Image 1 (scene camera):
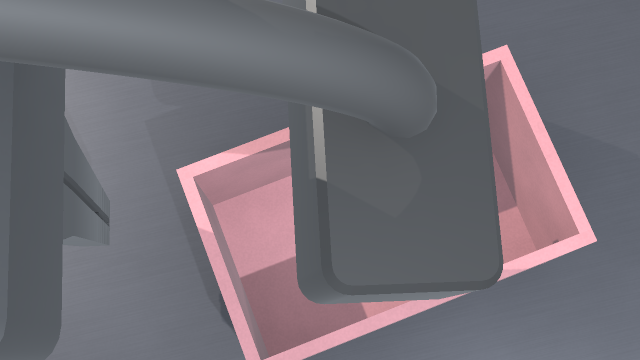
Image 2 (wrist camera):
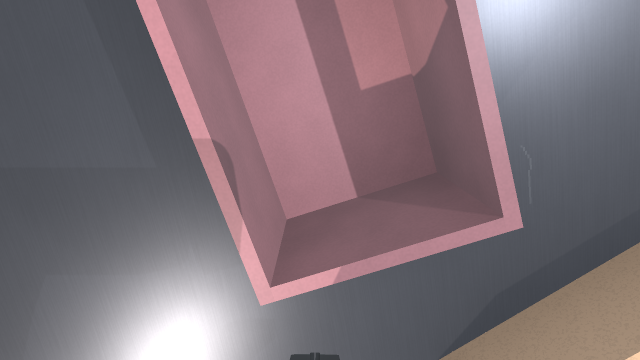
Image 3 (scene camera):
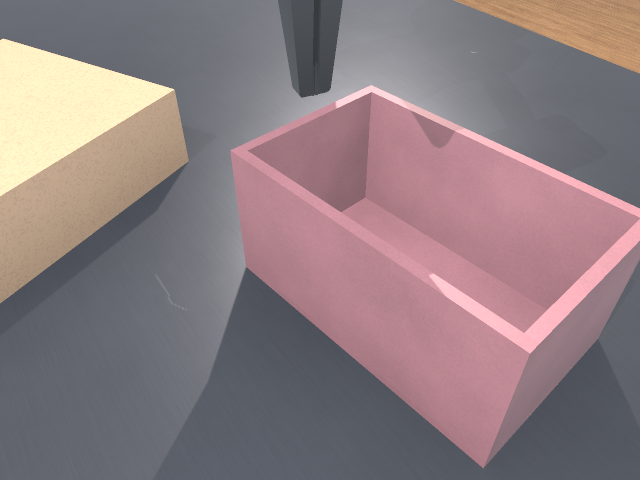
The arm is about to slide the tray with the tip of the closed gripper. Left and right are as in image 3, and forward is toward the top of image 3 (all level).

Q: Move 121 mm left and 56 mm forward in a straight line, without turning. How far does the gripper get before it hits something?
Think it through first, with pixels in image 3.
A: Path of the gripper's tip: (311, 91) to (73, 41)
Height above the table: 41 mm to 41 mm
Nothing is in the way.
Answer: All the way
